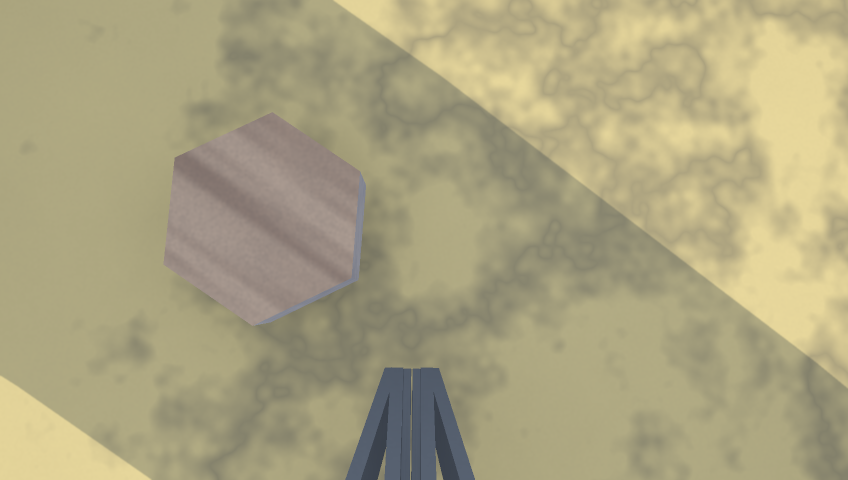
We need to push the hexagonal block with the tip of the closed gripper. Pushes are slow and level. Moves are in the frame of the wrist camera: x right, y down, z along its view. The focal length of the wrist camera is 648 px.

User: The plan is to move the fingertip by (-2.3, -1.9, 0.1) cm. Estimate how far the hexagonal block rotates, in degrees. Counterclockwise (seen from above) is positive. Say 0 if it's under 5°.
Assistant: -20
